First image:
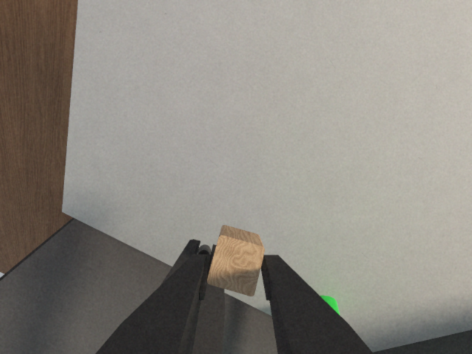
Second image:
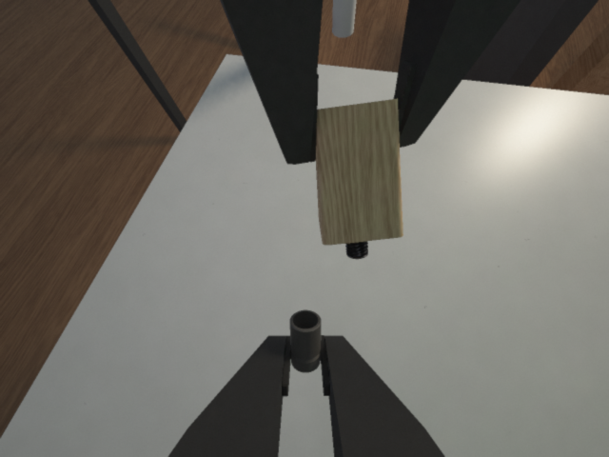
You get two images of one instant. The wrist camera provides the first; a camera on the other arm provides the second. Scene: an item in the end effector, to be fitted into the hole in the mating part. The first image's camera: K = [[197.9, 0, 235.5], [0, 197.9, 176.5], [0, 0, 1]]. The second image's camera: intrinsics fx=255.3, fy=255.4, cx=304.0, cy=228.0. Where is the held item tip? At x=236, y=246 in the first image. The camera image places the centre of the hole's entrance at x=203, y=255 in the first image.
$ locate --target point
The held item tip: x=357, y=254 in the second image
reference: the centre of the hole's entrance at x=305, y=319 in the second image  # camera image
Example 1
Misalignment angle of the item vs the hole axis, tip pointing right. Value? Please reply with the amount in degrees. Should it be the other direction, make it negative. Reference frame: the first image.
7
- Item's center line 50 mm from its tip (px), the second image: x=351, y=136
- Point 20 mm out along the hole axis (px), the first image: x=202, y=261
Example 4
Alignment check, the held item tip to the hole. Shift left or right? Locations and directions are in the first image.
Left
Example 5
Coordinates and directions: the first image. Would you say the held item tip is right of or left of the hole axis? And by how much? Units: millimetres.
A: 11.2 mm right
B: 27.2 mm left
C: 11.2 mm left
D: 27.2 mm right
D
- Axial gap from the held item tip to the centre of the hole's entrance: 21.0 mm
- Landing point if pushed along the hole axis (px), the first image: x=233, y=242
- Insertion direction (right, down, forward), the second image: [0.01, 0.93, 0.36]
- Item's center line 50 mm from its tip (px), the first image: x=236, y=260
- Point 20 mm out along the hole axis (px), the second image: x=305, y=277
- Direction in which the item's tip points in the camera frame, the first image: [0.00, 0.18, 0.98]
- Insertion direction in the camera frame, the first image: [-0.12, 0.17, 0.98]
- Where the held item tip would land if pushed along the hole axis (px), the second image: x=354, y=293
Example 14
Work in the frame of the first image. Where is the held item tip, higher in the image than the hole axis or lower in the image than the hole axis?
Higher
